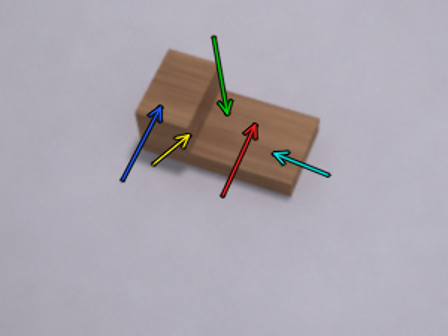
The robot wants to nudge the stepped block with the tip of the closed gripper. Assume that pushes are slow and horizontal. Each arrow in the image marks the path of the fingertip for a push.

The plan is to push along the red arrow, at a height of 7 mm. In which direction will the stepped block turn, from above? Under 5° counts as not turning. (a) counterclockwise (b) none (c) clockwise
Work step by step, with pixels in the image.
The push goes from [222, 195] to [255, 125].
In the image, it goes mostly up.
The center of mass is at [211, 121]. Projected to the push's height, it's at [212, 128].
The push's line passes right of the center of mass.
Pushing up, right of the center of mass, turns it counterclockwise.
Answer: a
